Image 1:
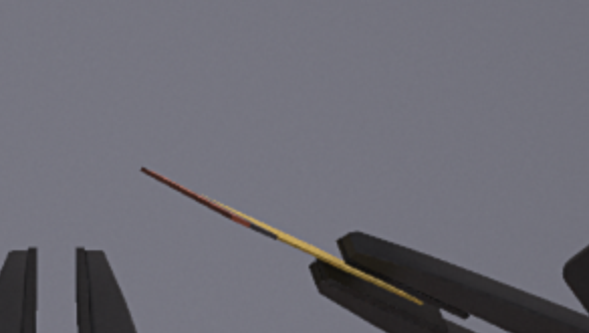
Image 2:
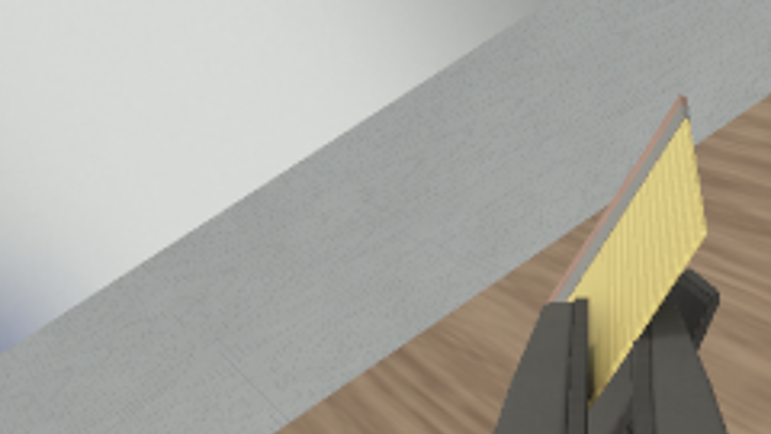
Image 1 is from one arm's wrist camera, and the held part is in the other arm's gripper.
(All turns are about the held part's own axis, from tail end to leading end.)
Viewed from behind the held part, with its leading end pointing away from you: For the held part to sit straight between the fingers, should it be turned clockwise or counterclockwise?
counterclockwise
